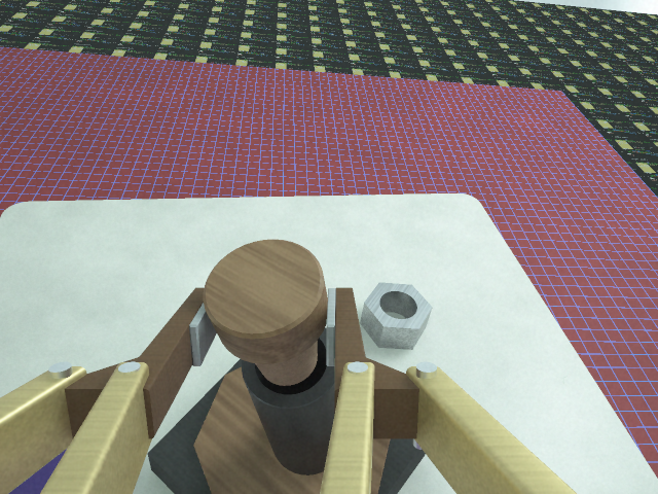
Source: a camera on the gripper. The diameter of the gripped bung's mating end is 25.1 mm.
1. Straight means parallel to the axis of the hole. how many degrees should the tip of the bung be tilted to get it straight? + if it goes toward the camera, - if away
-2°
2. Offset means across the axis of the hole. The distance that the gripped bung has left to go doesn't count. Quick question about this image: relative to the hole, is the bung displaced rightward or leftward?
It's displaced leftward.
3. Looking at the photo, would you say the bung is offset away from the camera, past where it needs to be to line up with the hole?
No
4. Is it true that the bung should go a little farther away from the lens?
Yes
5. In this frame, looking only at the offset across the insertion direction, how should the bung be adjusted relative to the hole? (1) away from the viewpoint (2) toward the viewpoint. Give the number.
1
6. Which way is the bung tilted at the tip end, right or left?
Right
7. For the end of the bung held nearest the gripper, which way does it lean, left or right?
left
